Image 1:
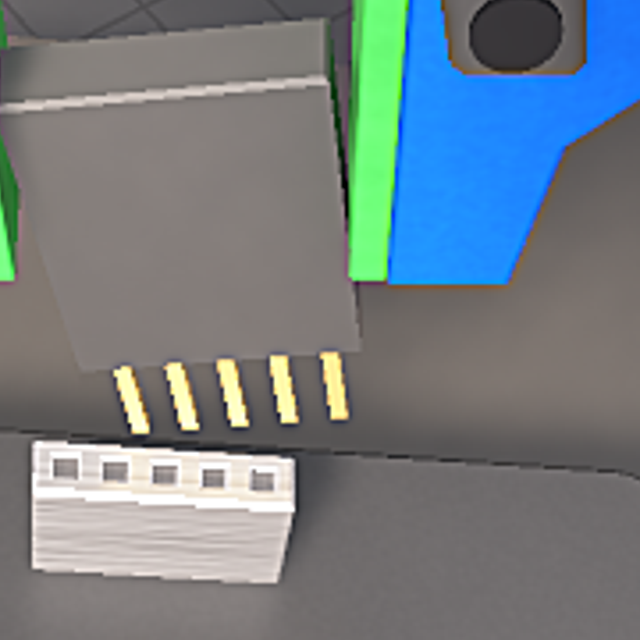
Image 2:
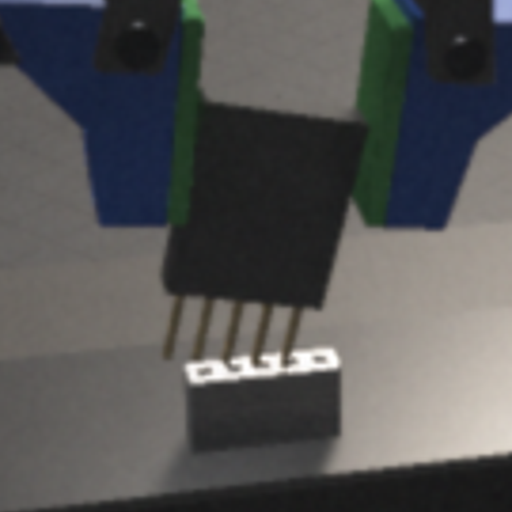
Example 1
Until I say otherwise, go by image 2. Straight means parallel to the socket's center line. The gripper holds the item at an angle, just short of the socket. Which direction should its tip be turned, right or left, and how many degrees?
Right, 13 degrees
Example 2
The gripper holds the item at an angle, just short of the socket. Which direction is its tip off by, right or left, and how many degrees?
Left, 13 degrees
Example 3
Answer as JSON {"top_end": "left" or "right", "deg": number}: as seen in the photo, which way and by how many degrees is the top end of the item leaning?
{"top_end": "right", "deg": 13}
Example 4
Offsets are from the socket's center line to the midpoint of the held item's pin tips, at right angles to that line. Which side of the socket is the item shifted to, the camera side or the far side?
The camera side, 4 mm.
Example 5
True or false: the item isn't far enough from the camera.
True
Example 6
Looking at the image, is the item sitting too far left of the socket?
Yes
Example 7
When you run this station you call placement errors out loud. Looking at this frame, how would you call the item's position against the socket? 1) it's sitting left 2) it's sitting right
1
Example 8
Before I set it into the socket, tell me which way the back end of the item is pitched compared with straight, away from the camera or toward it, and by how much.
Away from the camera by 3°
